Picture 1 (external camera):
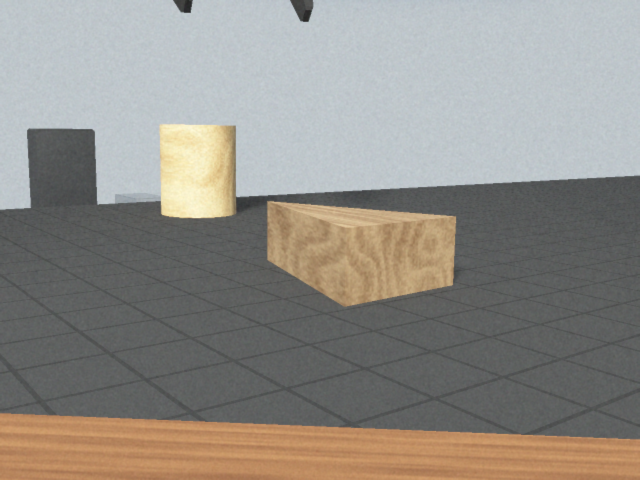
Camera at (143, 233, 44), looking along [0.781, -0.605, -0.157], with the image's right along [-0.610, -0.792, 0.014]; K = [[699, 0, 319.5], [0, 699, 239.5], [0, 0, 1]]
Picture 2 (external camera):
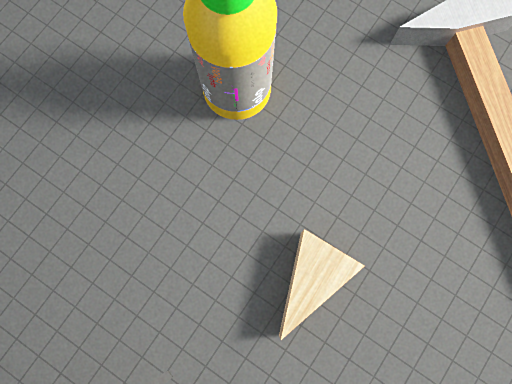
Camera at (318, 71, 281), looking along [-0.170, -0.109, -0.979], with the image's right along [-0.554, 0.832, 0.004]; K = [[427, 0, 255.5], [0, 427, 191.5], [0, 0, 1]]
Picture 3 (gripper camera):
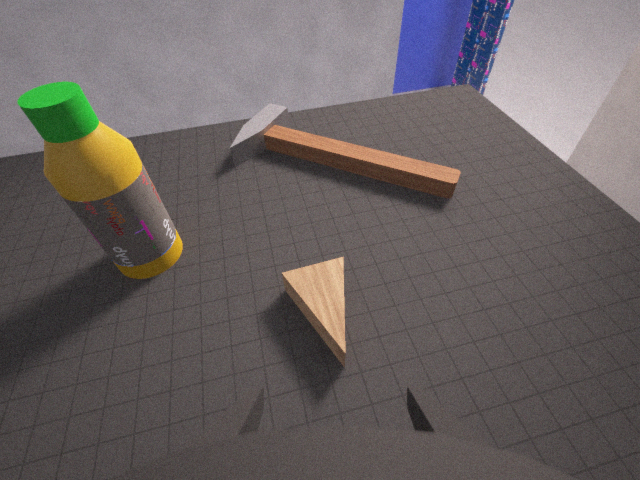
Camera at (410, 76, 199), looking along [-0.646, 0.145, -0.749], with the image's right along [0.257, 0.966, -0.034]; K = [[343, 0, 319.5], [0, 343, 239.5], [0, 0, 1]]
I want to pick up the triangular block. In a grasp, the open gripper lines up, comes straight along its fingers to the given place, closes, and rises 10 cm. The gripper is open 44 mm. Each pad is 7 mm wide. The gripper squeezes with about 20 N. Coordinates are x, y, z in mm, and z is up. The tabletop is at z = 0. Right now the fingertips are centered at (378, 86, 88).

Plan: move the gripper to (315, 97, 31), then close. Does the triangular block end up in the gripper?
No

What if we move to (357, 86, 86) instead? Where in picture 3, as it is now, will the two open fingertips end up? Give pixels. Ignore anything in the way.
(256, 339) and (381, 338)
